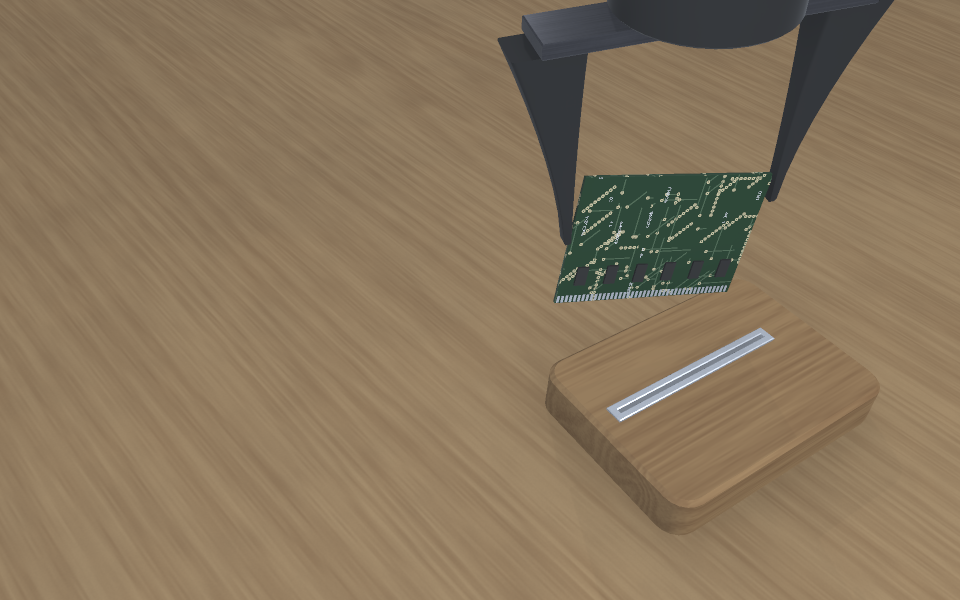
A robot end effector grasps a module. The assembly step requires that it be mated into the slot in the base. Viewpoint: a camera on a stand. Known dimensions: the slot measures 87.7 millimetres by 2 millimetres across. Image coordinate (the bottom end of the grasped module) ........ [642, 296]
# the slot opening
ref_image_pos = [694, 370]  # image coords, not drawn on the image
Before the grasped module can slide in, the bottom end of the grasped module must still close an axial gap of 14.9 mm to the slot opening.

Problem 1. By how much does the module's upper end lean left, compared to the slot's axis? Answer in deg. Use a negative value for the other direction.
-4

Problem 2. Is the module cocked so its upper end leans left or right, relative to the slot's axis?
Right

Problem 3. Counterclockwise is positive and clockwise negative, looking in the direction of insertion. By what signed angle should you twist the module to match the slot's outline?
+19°

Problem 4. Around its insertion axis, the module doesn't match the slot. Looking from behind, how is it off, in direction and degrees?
Clockwise by 19°

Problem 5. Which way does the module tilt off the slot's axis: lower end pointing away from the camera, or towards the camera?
Towards

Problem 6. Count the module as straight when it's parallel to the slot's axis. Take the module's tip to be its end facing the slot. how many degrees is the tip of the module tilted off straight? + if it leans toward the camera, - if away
+5°

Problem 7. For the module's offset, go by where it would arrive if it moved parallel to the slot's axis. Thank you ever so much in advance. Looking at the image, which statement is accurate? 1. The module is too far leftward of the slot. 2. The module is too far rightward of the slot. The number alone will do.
1

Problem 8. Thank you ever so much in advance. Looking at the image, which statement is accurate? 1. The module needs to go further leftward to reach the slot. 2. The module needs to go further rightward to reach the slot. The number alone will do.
2

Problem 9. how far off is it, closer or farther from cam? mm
farther, 22 mm

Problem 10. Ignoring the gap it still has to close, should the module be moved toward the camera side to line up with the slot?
Yes

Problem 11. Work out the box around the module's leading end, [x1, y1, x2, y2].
[557, 290, 723, 303]

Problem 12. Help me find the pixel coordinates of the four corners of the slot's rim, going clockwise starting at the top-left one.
[620, 407], [758, 334], [762, 337], [624, 410]

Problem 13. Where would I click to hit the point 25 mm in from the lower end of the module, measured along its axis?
[657, 251]

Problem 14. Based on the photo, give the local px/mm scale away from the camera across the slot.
1.6

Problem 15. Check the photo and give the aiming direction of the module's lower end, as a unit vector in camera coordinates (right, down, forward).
[-0.15, 0.79, 0.60]

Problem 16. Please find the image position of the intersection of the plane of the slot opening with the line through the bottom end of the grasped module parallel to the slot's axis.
[637, 320]
